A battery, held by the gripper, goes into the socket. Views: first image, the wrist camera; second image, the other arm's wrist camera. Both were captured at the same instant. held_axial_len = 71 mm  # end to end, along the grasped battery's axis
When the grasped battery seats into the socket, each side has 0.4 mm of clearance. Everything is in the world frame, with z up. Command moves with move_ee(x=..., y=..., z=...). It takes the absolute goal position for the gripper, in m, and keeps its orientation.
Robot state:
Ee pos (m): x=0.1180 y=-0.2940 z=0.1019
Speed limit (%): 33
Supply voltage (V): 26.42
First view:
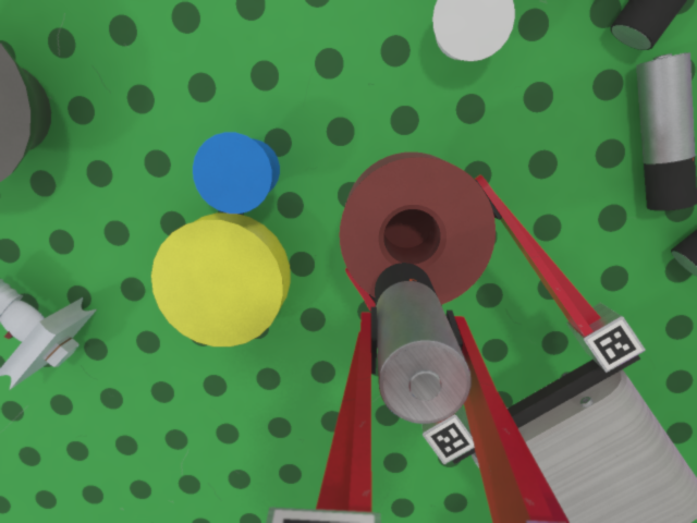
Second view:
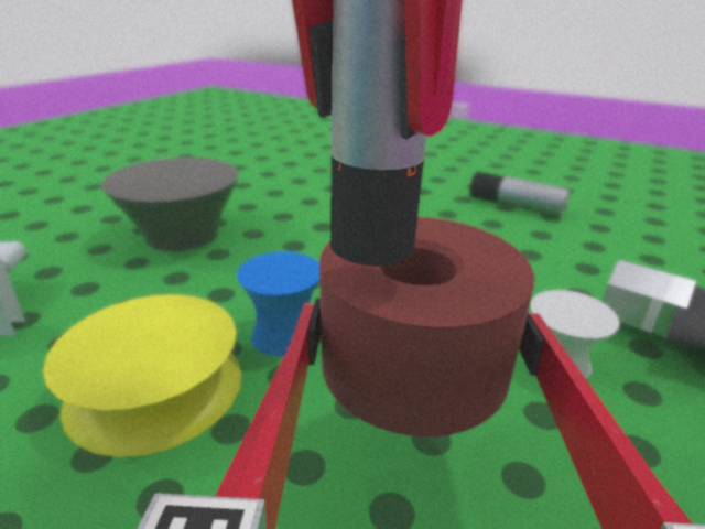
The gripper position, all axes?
x=0.1180 y=-0.2940 z=0.1019
